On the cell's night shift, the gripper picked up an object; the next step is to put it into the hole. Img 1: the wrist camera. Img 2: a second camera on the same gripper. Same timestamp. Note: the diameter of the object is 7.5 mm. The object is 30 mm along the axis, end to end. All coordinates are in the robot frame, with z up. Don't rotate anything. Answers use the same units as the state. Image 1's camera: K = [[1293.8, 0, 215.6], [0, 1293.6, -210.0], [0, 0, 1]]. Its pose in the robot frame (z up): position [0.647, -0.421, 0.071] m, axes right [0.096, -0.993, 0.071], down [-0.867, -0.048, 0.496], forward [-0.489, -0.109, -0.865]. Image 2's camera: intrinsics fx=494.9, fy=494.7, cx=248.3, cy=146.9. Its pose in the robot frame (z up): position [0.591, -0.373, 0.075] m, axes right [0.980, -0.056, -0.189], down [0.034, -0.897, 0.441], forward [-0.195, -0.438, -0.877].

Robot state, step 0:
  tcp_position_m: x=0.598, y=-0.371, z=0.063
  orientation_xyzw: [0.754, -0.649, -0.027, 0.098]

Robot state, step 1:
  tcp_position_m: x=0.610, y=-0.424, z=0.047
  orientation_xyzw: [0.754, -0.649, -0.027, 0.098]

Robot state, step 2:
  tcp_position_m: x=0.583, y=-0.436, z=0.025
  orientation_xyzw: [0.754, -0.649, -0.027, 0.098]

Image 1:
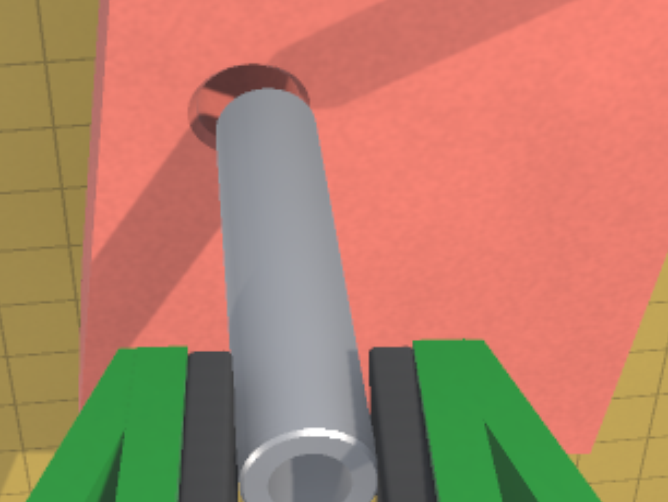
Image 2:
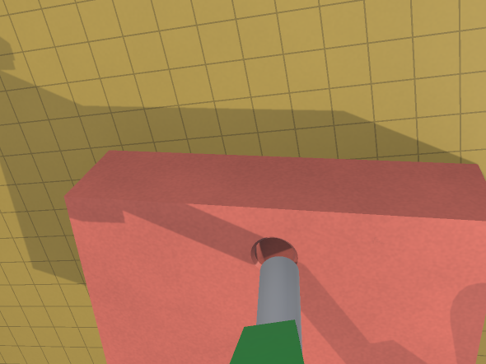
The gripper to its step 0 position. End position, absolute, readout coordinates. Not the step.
x=0.598, y=-0.371, z=0.063

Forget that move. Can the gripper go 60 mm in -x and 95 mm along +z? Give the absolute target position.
x=0.523, y=-0.436, z=0.120

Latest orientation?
[0.754, -0.649, -0.027, 0.098]

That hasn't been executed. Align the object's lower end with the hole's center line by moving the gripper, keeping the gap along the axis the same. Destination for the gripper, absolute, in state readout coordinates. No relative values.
x=0.581, y=-0.435, z=0.025
